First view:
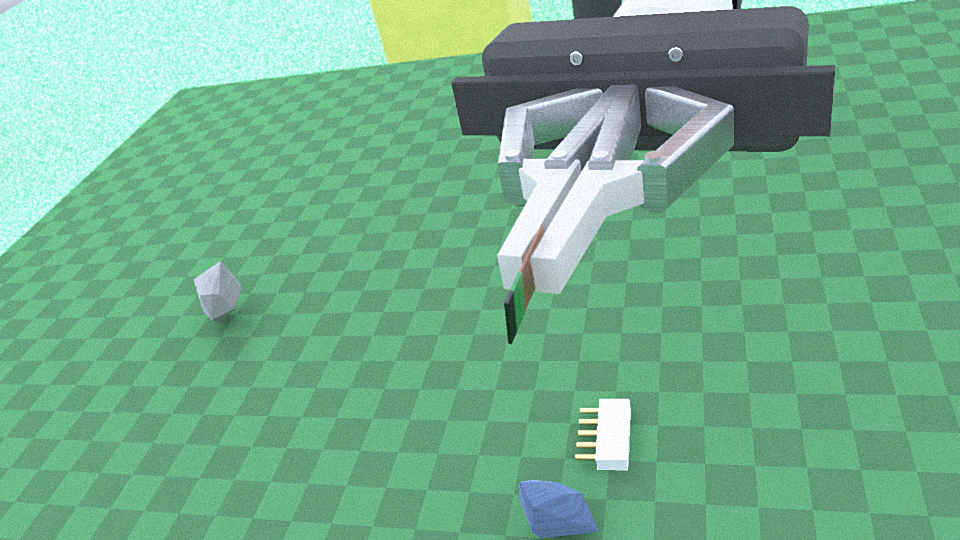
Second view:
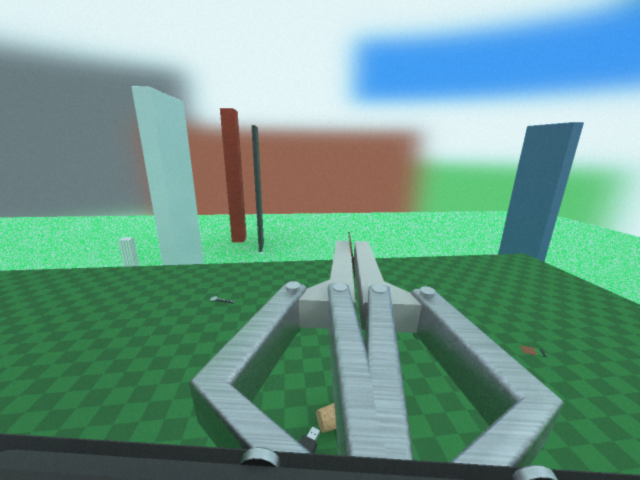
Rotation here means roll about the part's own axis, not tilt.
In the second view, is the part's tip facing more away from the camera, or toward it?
Away
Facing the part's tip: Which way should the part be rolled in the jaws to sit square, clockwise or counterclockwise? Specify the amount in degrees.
Counterclockwise, 10°
